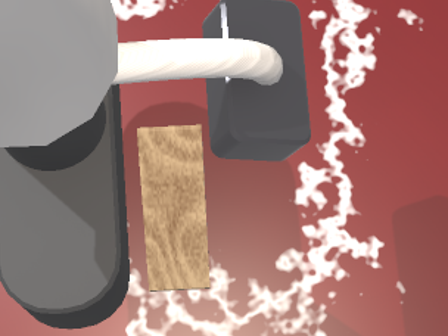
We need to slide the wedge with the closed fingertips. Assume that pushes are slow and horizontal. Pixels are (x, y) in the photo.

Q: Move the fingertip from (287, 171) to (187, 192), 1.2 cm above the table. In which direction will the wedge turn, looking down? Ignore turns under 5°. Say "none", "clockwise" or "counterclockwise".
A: none
